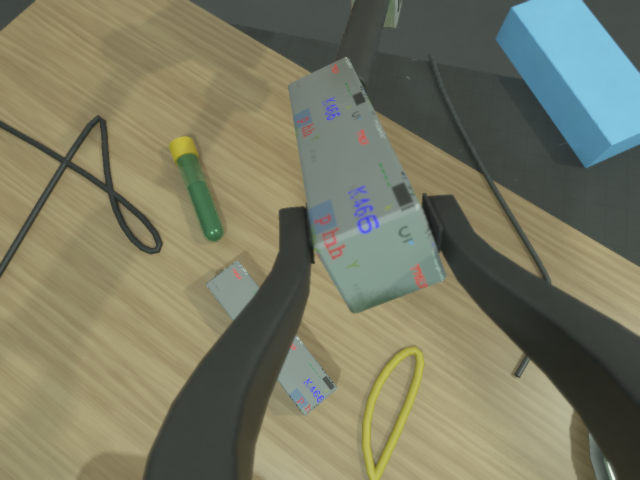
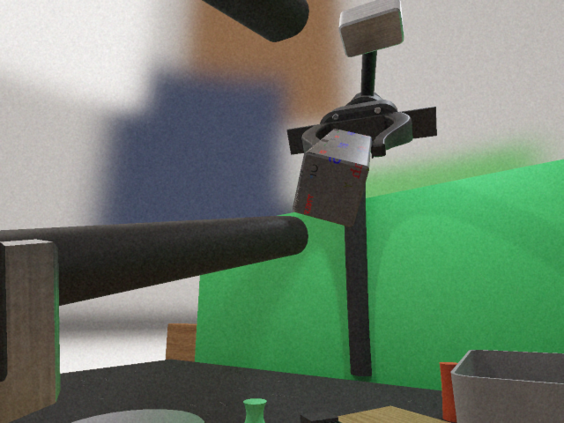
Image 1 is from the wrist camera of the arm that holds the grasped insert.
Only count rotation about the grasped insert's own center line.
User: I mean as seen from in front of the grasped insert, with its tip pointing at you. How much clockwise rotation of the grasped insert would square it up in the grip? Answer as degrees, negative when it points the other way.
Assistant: -20.7

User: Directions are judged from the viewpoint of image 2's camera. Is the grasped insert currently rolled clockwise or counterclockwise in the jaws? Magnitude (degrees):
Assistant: 20.7° clockwise

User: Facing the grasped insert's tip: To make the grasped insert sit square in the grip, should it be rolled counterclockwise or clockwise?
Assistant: counterclockwise
